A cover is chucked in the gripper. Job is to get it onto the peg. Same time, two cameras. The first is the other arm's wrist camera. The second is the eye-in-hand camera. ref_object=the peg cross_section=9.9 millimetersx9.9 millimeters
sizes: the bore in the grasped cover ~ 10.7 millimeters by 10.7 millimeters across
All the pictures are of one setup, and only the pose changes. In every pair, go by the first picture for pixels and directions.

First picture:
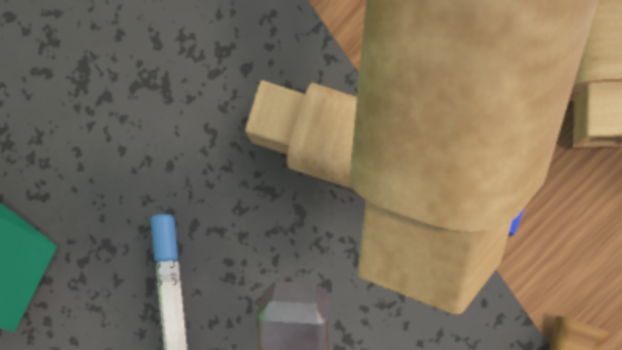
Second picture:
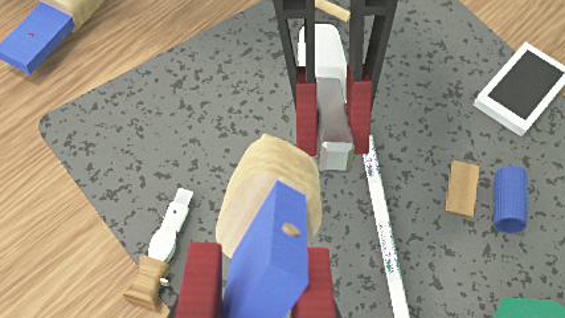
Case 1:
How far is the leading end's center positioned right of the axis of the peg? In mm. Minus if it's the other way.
18.5

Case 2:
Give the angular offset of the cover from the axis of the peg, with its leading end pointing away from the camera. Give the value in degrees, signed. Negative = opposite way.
9
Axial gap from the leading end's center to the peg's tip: 4.4 mm

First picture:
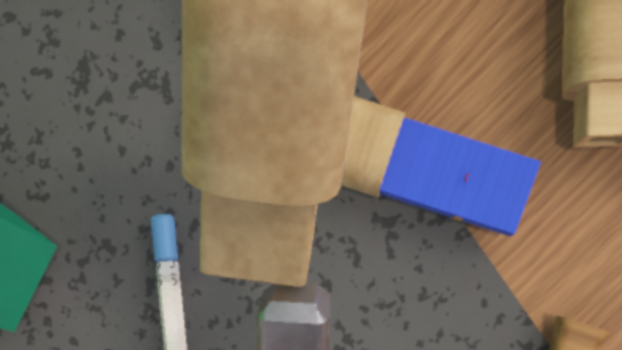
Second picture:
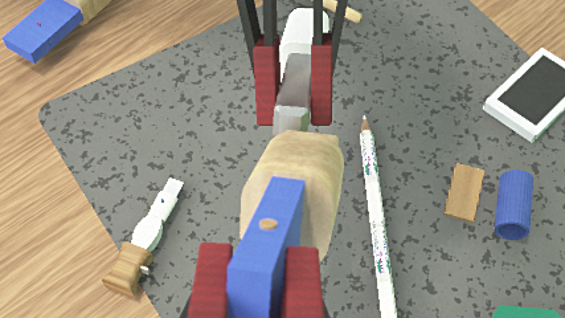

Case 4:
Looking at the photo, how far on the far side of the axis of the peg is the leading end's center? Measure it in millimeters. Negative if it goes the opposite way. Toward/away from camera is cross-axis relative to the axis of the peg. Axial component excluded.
9.2

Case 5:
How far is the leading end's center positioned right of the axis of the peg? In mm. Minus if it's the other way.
-5.2

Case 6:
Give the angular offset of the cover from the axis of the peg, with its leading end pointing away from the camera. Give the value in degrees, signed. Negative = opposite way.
4
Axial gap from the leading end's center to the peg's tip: 1.2 mm

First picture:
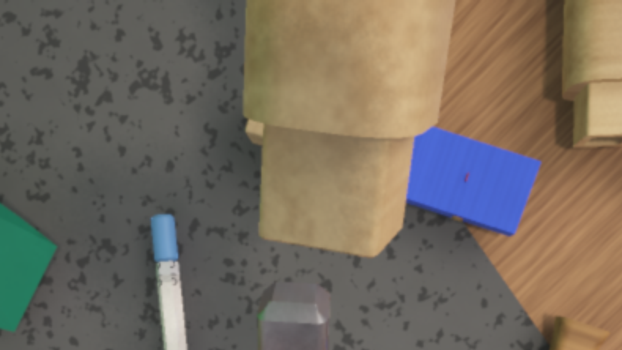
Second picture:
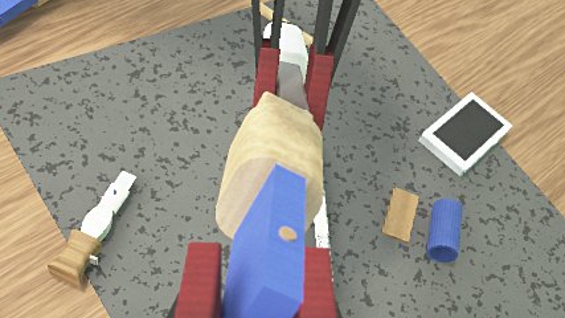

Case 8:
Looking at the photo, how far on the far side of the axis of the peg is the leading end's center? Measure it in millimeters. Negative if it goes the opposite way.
-3.0

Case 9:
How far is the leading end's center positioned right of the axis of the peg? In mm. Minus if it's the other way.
4.9

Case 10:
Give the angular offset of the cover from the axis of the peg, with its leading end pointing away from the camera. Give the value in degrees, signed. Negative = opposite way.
-7
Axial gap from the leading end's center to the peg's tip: 10.4 mm

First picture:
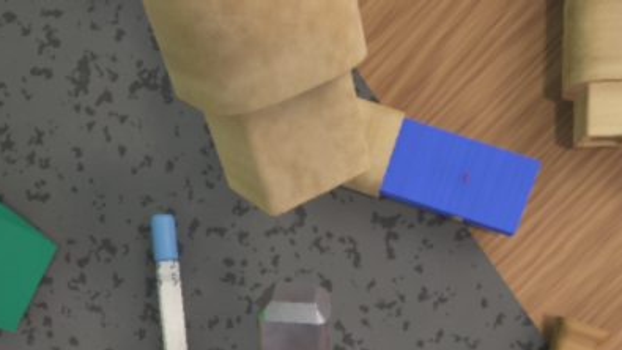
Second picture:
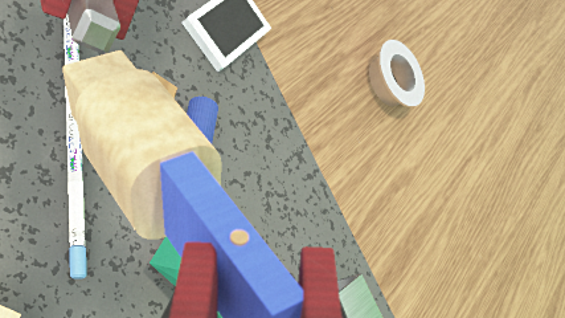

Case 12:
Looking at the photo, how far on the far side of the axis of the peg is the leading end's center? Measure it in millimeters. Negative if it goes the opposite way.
5.2

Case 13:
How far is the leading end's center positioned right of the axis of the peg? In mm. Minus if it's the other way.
0.3

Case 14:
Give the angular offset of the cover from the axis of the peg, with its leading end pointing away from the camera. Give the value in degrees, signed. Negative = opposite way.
4
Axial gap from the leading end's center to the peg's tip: 14.5 mm

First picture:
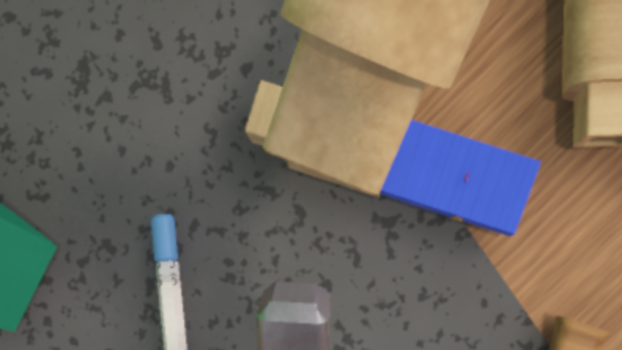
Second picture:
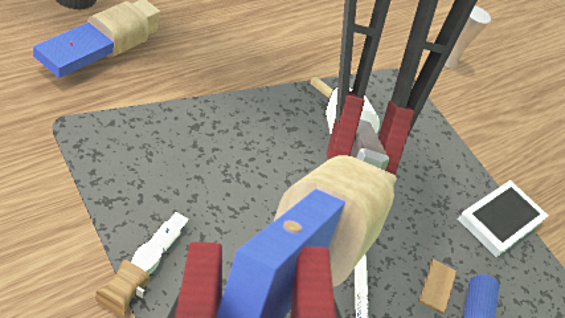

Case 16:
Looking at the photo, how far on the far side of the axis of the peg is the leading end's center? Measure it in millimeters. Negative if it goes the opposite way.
2.4

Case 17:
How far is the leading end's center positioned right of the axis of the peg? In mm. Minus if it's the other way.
3.4

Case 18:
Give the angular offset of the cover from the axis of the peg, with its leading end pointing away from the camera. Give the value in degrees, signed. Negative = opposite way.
-4
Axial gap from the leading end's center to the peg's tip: 18.1 mm

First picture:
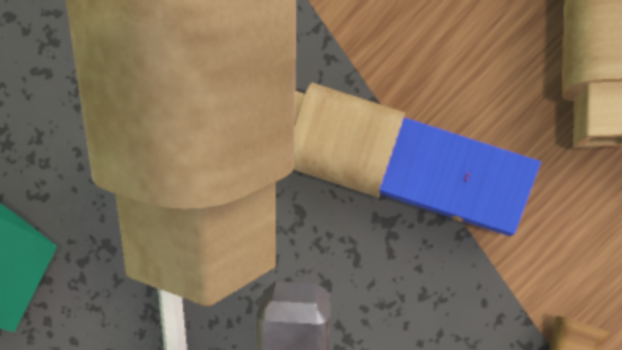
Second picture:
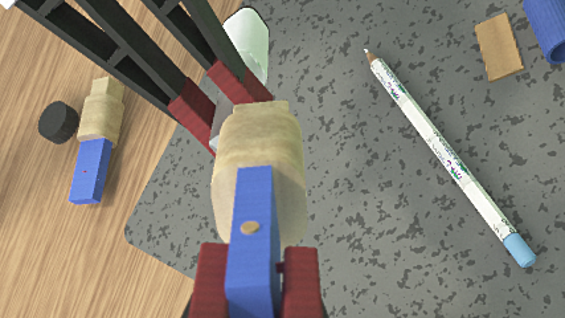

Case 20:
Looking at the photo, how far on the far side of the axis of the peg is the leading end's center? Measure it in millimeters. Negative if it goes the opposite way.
1.2

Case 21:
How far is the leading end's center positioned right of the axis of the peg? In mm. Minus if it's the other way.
-12.8

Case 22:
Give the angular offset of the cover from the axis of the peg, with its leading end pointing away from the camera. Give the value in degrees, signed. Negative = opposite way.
0
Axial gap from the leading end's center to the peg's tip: 2.9 mm
